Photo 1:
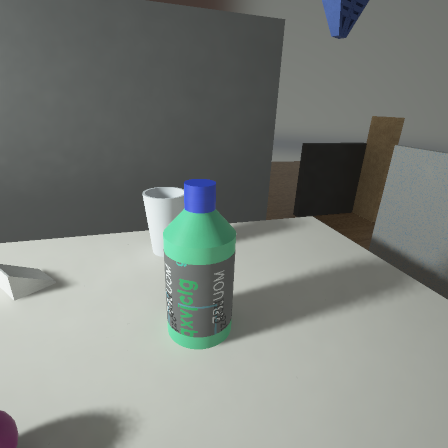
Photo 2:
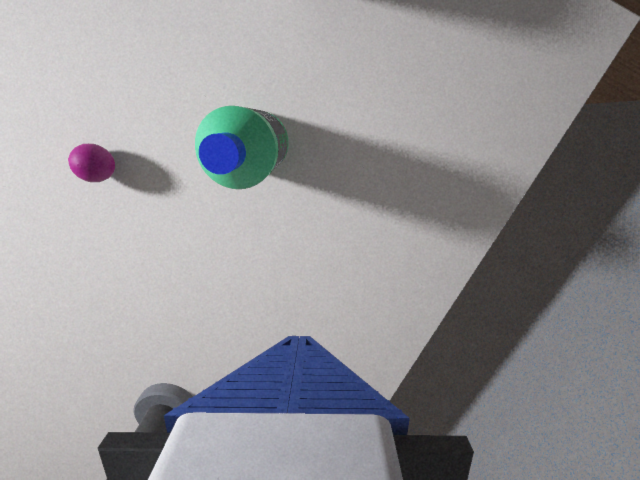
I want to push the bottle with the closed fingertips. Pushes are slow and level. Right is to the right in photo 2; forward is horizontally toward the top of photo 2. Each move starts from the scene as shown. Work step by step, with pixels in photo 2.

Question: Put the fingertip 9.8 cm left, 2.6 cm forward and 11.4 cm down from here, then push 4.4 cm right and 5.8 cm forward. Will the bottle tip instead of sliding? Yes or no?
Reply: Center of mass: [247, 145]
Path: [181, 217] to [231, 137]
The push is 15.0 cm up, and the edge of the base is 3.4 cm past the center of mass.
Tipping takes table friction over about 0.2, and most tables have more.
Answer: Yes

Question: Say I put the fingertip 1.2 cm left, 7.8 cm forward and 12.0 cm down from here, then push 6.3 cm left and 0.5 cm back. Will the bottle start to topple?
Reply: Center of mass: [247, 145]
Path: [292, 147] to [206, 154]
The push is 14.4 cm up, and the edge of the base is 3.4 cm past the center of mass.
Tipping takes table friction over about 0.2, and most tables have more.
Answer: Yes

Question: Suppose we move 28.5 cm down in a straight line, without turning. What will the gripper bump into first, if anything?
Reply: Path of the gripper's tip: [299, 340] to [314, 200]
Height above the table: 26.4 cm to -2.1 cm
After 26.6 cm, a finger hits the table at [317, 202].
Answer: The table
